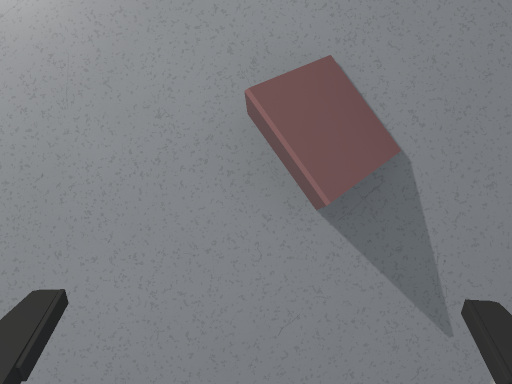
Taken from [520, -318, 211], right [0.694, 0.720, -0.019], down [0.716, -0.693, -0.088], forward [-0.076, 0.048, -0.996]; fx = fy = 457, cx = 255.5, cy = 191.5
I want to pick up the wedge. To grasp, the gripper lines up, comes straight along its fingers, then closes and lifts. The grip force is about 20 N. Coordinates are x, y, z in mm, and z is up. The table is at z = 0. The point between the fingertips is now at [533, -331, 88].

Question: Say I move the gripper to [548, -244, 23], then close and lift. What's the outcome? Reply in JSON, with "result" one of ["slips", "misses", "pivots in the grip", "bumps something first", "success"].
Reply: {"result": "bumps something first"}
